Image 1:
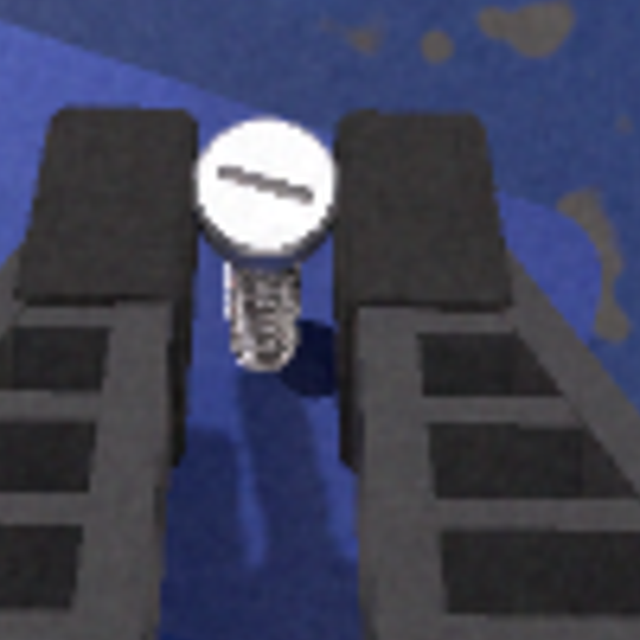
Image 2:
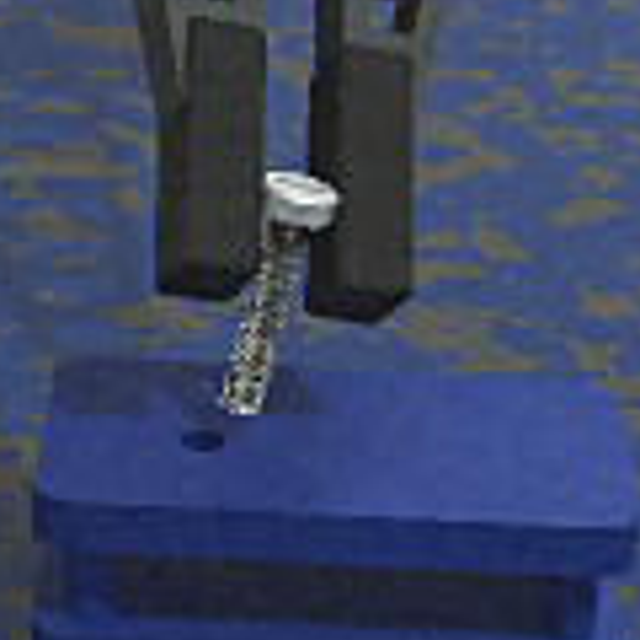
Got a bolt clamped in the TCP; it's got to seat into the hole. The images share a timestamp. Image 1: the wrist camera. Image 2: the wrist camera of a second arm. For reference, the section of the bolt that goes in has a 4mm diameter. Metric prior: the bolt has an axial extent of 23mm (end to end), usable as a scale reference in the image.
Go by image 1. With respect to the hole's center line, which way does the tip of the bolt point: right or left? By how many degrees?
right, 12 deg
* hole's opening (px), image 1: (312, 359)
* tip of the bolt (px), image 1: (263, 340)
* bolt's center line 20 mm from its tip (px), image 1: (265, 209)
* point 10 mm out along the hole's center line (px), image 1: (352, 302)
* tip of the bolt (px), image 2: (239, 407)
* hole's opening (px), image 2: (202, 440)
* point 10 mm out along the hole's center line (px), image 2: (206, 347)
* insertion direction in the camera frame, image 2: [-0.05, 0.88, 0.47]
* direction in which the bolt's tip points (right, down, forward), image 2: [-0.25, 0.88, 0.41]
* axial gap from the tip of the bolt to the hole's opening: 3 mm
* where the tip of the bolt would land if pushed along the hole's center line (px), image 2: (237, 437)
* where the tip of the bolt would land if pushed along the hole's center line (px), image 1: (251, 358)
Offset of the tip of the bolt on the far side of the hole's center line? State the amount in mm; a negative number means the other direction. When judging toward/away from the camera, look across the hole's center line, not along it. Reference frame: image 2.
1
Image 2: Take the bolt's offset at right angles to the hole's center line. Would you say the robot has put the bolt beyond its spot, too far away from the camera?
Yes
